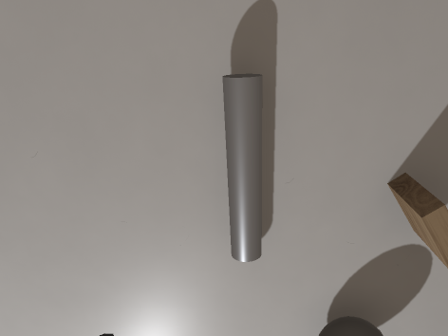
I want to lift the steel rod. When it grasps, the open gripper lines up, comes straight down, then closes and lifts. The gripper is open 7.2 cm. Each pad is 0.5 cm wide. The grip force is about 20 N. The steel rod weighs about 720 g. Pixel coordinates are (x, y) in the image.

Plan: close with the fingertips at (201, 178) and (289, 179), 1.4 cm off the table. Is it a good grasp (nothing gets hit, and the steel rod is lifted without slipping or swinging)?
Yes
